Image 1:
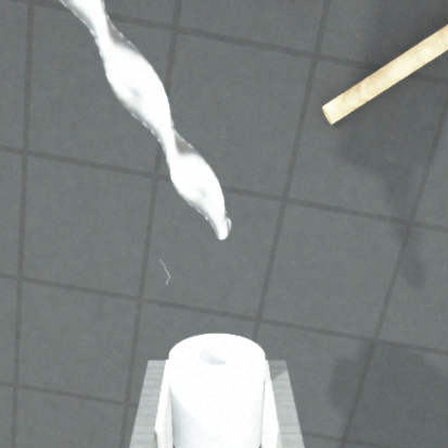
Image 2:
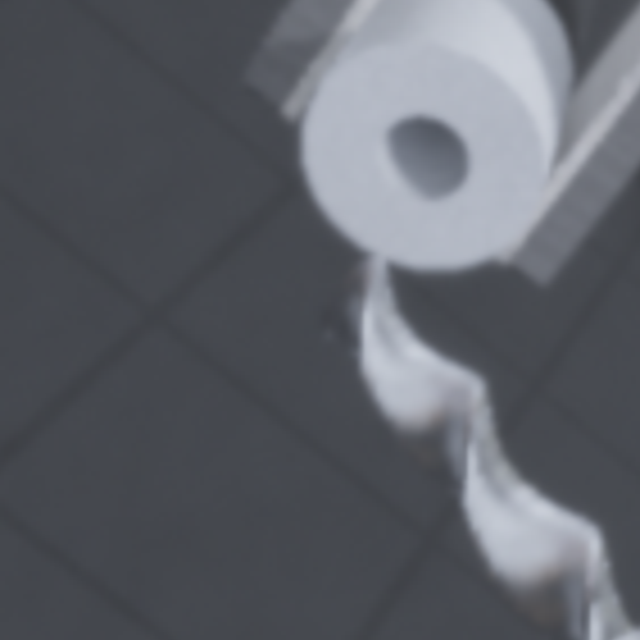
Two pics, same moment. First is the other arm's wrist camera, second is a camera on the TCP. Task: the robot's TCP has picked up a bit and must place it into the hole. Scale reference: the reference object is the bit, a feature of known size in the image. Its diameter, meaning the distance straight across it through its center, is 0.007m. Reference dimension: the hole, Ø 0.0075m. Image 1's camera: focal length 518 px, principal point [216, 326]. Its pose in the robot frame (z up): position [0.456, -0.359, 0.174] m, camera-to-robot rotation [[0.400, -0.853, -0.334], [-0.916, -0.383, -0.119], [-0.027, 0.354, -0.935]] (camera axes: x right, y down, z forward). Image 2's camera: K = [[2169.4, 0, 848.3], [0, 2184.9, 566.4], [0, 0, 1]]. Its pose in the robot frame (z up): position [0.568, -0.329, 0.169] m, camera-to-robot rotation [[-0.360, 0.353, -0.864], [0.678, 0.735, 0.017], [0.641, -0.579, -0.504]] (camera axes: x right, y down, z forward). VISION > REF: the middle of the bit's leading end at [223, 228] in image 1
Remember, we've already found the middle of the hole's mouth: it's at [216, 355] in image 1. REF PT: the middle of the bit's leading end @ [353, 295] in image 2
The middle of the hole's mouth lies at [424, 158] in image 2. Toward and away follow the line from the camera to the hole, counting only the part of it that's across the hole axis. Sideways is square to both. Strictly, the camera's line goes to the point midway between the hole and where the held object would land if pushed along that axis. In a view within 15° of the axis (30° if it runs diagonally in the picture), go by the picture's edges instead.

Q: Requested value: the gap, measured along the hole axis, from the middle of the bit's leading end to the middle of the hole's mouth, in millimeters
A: 26.9 mm

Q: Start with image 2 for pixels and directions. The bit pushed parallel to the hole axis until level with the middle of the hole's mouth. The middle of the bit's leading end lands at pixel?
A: [414, 145]

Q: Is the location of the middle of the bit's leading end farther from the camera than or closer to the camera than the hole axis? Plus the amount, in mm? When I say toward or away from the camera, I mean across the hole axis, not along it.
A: closer, 0.7 mm

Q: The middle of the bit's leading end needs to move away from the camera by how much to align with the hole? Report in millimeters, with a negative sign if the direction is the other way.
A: 0.7

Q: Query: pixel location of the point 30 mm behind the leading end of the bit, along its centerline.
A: [529, 534]

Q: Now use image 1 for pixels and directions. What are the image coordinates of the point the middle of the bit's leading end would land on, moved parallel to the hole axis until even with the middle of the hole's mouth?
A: [222, 356]

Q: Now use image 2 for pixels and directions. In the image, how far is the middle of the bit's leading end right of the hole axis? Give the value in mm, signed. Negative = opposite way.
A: -1.1

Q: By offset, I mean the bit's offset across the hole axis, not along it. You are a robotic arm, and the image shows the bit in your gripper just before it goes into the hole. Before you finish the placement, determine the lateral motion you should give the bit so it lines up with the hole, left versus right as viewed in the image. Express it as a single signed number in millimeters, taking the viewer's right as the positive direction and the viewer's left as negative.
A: +1.1 mm

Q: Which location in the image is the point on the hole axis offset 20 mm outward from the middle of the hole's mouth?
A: [382, 266]

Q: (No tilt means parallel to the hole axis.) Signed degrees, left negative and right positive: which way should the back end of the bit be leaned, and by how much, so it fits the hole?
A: -31°

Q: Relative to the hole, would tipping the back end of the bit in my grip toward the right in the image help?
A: No

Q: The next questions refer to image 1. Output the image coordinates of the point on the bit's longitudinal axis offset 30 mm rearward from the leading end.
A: [129, 73]

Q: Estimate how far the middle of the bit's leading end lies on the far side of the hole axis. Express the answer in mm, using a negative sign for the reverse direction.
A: -0.4

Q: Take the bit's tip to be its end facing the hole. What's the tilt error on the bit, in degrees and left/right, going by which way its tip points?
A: 28° right

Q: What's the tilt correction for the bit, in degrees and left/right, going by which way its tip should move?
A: 28° left
